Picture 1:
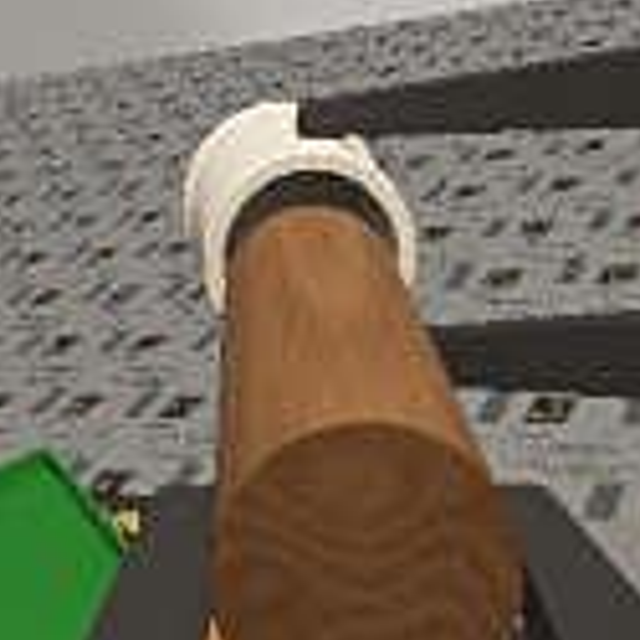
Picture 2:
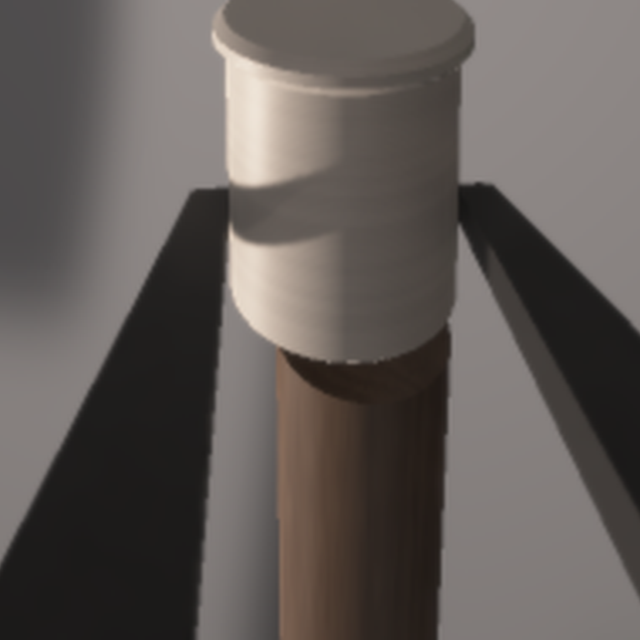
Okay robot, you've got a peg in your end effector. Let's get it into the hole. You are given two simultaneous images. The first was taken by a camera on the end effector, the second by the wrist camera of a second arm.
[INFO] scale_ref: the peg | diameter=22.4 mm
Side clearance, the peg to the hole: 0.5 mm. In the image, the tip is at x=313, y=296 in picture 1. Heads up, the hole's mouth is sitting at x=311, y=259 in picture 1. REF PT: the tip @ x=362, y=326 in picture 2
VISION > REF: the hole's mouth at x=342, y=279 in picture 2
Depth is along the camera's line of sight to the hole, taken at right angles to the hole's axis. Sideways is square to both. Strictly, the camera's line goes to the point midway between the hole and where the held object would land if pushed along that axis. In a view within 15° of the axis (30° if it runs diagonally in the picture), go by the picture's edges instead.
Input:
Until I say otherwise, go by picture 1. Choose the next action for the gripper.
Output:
Swing the peg's back end 4° right and 2° farther from the camera, pivoting on its tip. Shift the peg 2.0 mm right and 2.0 mm closer to the camera. Then slide it straight in.
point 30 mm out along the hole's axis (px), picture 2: x=342, y=484
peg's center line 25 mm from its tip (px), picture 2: x=360, y=479
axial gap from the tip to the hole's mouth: 7.5 mm
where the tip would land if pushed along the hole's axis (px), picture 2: x=362, y=274
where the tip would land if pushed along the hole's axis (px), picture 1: x=305, y=280

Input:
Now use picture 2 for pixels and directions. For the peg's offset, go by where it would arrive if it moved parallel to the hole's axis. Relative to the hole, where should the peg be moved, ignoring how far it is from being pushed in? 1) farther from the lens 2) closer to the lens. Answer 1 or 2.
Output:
2

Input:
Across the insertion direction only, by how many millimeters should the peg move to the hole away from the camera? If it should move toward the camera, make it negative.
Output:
-1.1 mm
